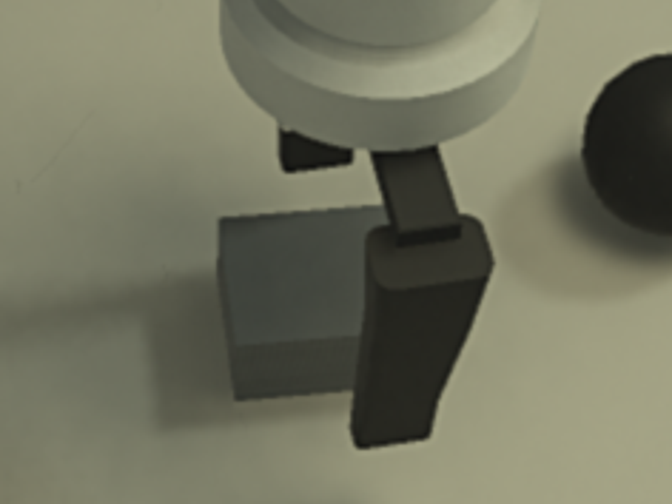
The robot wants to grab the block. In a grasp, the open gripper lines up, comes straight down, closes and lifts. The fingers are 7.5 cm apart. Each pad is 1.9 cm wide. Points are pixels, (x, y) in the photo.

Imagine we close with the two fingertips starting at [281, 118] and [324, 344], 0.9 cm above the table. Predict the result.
A finger hits the block on the way in.
